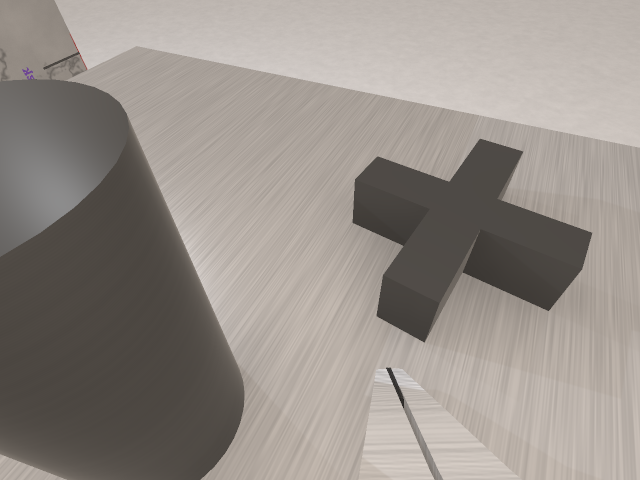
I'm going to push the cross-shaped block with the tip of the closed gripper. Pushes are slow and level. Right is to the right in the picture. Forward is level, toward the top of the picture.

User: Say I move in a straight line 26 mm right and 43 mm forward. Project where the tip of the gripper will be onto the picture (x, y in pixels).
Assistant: [431, 287]

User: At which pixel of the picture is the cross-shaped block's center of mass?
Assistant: [455, 227]

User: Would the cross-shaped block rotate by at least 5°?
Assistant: No
